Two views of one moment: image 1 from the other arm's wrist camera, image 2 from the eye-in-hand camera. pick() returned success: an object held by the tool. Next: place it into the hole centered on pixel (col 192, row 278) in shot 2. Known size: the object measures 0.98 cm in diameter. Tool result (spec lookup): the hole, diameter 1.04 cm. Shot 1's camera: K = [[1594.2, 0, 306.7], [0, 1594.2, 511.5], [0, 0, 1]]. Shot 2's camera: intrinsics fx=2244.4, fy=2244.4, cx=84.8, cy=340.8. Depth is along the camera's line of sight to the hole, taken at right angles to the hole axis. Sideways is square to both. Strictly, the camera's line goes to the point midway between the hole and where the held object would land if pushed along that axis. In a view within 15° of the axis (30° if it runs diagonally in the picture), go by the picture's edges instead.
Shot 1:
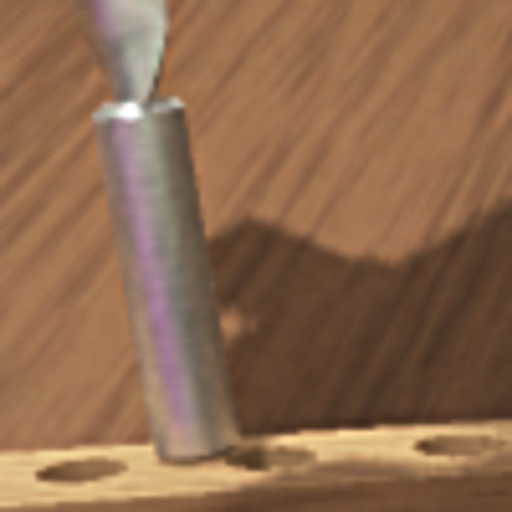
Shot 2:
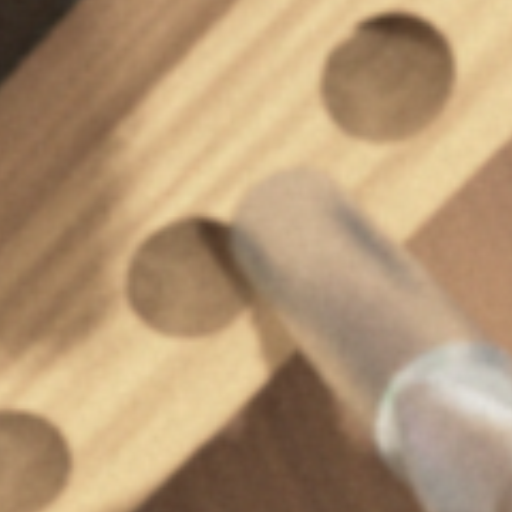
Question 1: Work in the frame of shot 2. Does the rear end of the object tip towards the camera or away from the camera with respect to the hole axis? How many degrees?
4° towards
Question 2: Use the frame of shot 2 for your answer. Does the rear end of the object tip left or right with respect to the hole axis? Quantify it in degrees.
4° right
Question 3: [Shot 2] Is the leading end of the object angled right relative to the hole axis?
No
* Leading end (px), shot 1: [197, 452]
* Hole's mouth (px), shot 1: [270, 458]
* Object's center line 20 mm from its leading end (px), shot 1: [167, 277]
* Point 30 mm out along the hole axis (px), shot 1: [252, 181]
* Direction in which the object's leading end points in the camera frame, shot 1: [0.14, 0.94, 0.32]
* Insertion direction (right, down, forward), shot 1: [0.06, 0.96, 0.28]
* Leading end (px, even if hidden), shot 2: [291, 225]
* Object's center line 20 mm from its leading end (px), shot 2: [370, 317]
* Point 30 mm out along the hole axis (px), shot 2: [283, 475]
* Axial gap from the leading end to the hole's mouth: 0.0005 m
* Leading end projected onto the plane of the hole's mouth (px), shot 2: [290, 223]
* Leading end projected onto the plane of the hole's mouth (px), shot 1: [198, 457]
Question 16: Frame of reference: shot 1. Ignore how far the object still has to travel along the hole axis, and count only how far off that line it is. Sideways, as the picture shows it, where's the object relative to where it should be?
Too far left
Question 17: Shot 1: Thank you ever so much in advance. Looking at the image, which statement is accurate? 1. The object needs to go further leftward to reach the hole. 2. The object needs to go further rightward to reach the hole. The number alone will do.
2
